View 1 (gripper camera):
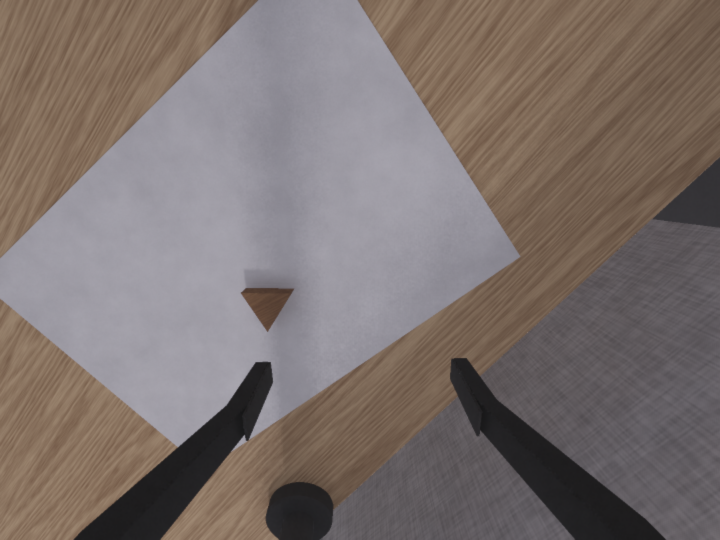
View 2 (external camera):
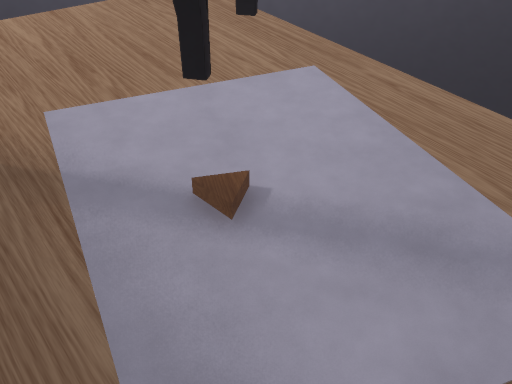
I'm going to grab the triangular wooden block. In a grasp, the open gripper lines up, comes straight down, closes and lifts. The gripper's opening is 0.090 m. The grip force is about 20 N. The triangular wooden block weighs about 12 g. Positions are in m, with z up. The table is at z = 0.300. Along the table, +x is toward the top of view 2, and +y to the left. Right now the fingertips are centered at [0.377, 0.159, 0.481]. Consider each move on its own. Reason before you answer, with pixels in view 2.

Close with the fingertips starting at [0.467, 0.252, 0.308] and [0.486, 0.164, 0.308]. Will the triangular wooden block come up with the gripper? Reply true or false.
Open fingertips: [126, 201] and [231, 188]
Their height above the table: 0.008 m
Way in: a finger hits the triangular wooden block at [233, 184].
Answer: false

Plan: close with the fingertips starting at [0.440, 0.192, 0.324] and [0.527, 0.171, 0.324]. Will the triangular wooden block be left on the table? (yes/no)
Open fingertips: [192, 204] and [224, 148]
Their height above the table: 0.024 m
Way in: clear.
Between the pads: nothing. They close 0.008 m short of it.
Answer: yes

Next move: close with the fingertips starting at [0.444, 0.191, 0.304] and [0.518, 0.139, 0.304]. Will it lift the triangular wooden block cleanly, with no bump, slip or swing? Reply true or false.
Open fingertips: [195, 221] and [258, 172]
Their height above the table: 0.004 m
Way in: clear.
The fingers overlap it by 0.012 m from their tips.
Width at the pads: 0.046 m
Once gripped, the pads press on it about 5° from head-on.
Weight: about 12 g
Center of mass: [224, 191], 0.008 m horizontally from the middle of where it's gripped
The pads can hold that.
Answer: true

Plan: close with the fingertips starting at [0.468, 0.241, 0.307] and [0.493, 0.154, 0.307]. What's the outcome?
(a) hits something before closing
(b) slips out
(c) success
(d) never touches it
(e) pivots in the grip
Open fingertips: [139, 200] and [241, 184]
Their height above the table: 0.007 m
Way in: a finger hits the triangular wooden block at [244, 179].
Answer: a
